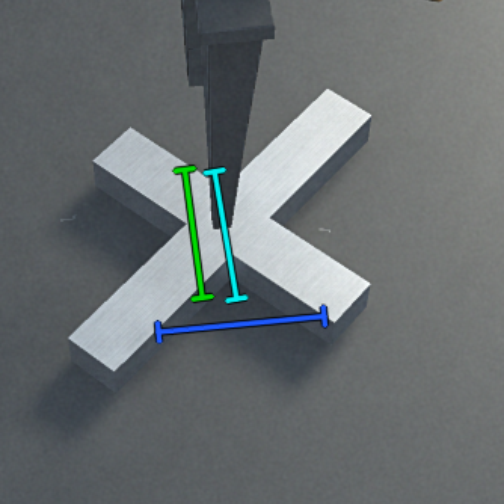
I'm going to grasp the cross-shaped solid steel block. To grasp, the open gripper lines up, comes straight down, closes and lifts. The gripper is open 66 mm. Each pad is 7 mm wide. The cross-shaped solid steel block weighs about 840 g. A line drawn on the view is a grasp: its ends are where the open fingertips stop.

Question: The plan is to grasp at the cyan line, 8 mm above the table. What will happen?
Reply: It's held firmly, and lifts cleanly.
